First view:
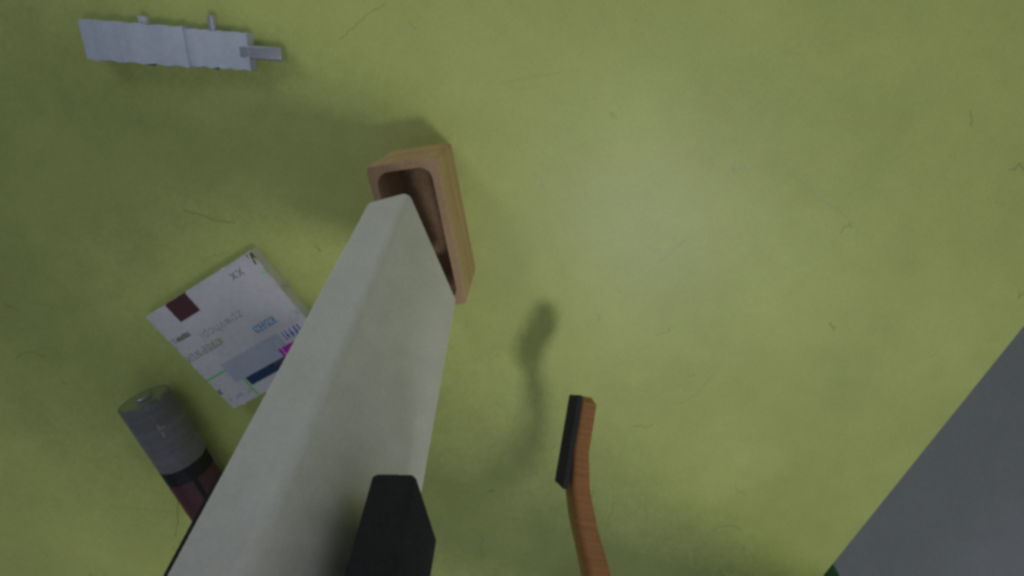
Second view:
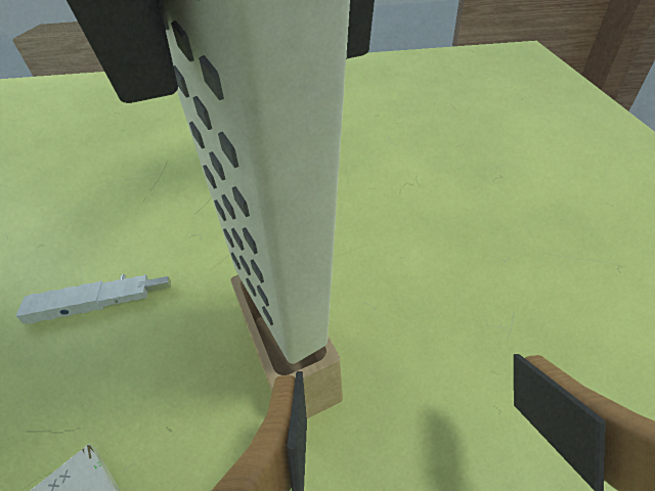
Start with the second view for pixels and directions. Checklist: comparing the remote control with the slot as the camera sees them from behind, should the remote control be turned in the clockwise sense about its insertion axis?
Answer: Yes

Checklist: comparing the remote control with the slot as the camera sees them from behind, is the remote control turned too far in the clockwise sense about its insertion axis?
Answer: No

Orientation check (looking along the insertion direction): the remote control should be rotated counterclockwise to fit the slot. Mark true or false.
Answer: False

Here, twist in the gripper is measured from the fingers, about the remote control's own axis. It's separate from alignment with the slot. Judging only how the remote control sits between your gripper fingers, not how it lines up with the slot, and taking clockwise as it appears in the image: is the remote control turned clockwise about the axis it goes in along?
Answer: No

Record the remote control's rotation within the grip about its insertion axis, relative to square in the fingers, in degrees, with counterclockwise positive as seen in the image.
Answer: +13°

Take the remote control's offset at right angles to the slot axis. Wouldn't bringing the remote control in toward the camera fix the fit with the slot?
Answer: No

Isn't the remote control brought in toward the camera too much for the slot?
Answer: Yes

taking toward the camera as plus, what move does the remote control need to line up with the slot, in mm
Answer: -2.4 mm

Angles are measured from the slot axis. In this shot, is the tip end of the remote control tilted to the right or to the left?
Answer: It's tilted to the left.

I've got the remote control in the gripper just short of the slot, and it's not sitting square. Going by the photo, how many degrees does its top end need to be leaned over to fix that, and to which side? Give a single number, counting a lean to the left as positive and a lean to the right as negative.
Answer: 2°

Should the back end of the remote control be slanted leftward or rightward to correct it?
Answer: It should be slanted leftward.

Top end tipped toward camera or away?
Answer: toward

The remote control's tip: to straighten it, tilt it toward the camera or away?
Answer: Toward, by 12°.
